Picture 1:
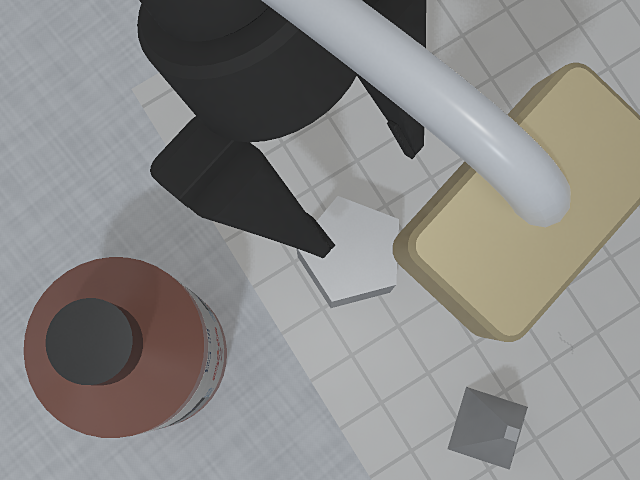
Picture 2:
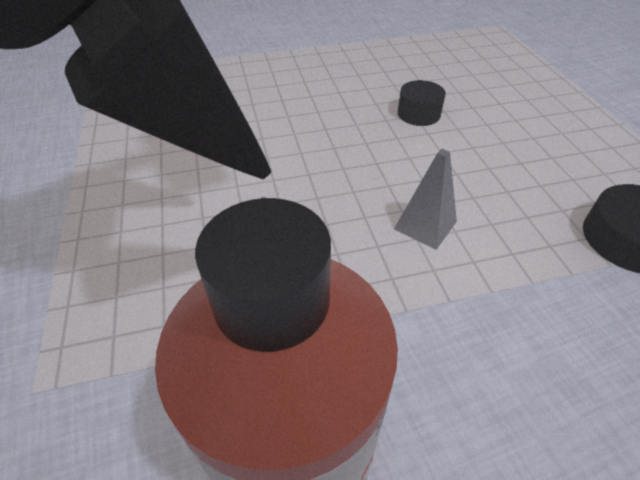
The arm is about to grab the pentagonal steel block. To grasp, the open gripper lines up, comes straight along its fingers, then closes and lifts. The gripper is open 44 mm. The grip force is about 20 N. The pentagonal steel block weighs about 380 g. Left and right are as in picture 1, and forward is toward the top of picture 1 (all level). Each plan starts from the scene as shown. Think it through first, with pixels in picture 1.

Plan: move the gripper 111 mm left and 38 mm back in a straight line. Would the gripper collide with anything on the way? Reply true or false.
Path of the gripper's tip: (370, 199) to (75, 300)
Height above the table: 82 mm to 82 mm
After 46 mm, a finger hits the bottle at (172, 279).
Answer: true

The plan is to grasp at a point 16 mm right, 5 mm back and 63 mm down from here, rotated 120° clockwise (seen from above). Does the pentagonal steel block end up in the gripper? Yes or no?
Open fingertips: (382, 191) and (415, 284)
Their height above the table: 20 mm
Way in: clear.
The fingers overlap it by 5 mm from their tips.
They meet a corner or a slope.
That's too steep for friction to hold.
Answer: No

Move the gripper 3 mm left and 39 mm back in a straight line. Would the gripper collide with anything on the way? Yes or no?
Path of the gripper's tip: (370, 199) to (364, 302)
Height above the table: 82 mm to 82 mm
Nothing is in the way.
Answer: No
